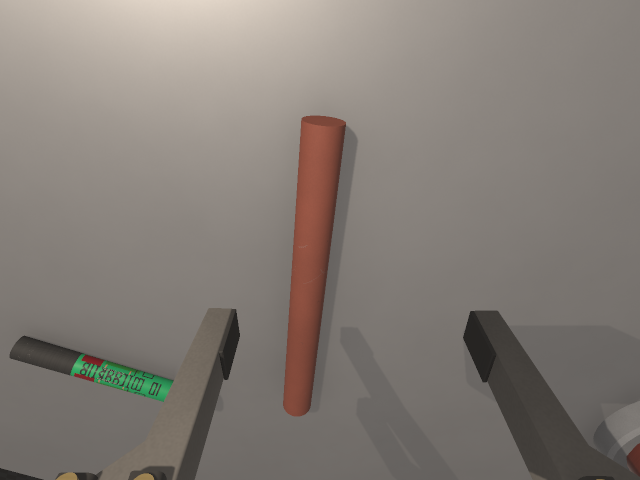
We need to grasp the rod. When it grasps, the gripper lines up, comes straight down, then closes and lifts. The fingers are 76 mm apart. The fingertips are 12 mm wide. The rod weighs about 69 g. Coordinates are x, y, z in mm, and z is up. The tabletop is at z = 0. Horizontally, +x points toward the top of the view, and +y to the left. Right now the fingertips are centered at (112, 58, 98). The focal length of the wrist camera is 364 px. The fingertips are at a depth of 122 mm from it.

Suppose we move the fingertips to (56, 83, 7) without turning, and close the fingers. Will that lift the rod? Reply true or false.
true

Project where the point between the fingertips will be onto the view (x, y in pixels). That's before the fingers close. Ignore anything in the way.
(299, 289)

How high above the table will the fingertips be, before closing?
7 mm
